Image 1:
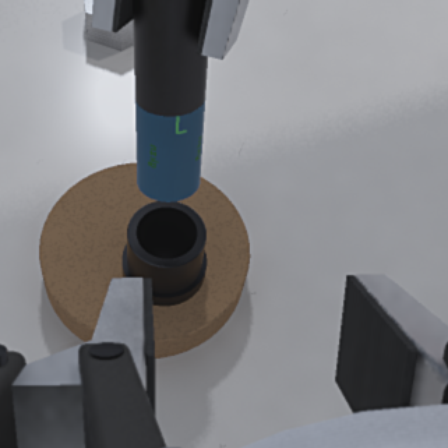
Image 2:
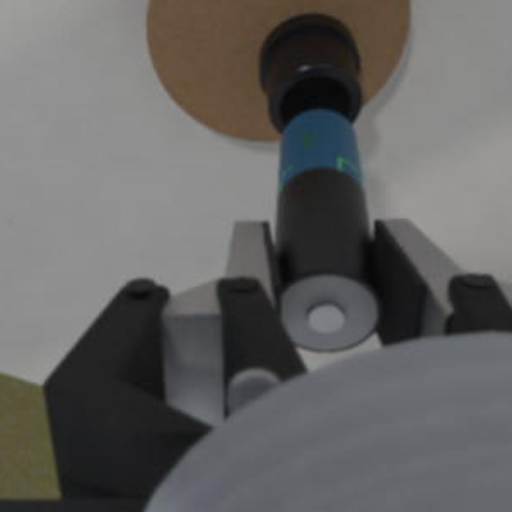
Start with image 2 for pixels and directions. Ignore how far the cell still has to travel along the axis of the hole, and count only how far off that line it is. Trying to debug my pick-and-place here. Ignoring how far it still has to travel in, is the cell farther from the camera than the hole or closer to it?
Closer
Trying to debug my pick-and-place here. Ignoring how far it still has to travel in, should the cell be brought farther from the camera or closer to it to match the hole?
Farther
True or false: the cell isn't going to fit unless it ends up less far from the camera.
False
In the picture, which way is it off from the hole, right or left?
left
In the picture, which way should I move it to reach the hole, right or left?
right
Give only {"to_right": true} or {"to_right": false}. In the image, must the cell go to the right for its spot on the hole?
{"to_right": true}
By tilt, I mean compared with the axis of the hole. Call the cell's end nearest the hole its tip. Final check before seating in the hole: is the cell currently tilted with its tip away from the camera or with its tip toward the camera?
It is tilted with its tip 13° away from the camera.
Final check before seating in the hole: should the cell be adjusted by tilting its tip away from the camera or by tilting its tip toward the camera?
It should be adjusted by tilting its tip 13° toward the camera.
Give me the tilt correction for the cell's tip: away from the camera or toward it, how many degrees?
Toward the camera, 13°
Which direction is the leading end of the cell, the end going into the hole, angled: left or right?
right
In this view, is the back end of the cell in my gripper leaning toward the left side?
Yes
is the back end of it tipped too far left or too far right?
left
